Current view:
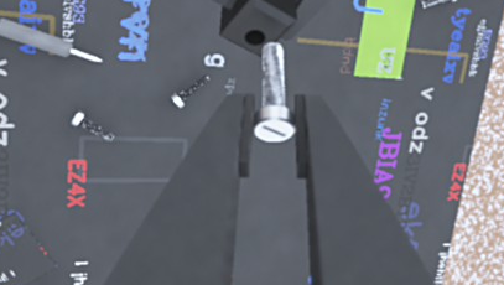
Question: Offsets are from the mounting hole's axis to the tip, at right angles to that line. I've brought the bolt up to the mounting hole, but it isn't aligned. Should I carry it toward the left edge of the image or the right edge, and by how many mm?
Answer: The left edge, 5.4 mm
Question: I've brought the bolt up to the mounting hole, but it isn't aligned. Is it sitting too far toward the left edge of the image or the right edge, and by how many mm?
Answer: The right edge, 5.4 mm
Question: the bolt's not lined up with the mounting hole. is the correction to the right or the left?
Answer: to the left
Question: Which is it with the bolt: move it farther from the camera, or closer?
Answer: Move it farther from the camera, 2.5 mm.
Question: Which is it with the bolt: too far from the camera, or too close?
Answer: Too close to the camera, 2.5 mm.
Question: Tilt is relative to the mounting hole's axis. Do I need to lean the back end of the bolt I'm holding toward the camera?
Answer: Yes.
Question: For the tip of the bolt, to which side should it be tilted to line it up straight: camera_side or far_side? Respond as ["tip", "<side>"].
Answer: ["tip", "far_side"]
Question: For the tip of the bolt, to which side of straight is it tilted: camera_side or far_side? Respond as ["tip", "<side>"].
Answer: ["tip", "camera_side"]
